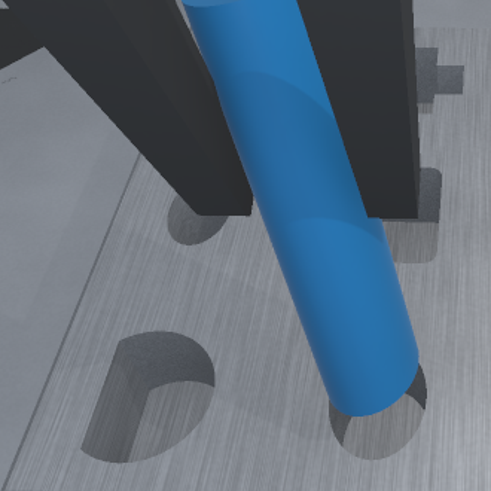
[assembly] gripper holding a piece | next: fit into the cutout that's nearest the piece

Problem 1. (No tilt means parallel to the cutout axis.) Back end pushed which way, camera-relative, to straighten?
Toward the camera.

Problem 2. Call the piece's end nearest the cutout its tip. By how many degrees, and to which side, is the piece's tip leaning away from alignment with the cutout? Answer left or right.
5 degrees, right

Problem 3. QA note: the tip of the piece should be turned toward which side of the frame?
Left

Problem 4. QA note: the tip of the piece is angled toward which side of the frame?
Right
